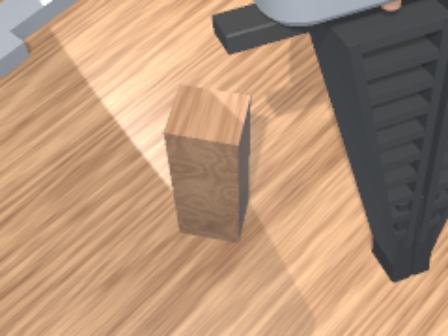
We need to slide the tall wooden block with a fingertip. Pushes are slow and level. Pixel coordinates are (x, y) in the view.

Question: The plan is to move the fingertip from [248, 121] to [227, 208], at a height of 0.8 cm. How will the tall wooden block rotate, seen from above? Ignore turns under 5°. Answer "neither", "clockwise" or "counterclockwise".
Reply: clockwise
